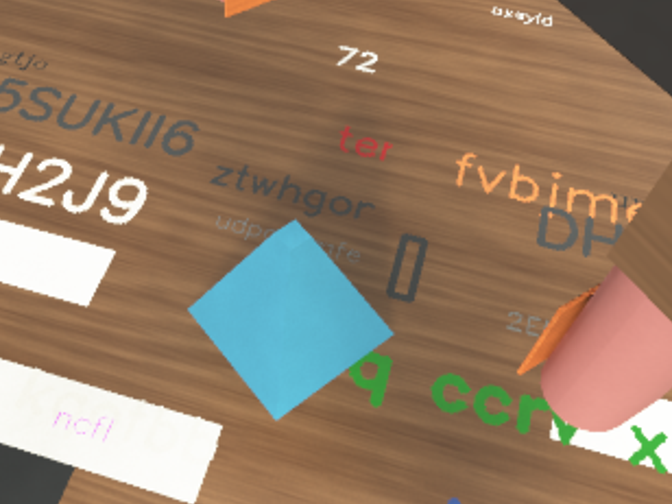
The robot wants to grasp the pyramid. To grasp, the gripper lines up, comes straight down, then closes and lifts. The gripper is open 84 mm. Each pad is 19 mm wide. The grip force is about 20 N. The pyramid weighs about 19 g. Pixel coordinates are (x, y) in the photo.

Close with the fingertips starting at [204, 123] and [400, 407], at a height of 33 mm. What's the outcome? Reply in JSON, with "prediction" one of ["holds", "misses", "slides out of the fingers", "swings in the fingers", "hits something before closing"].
{"prediction": "holds"}
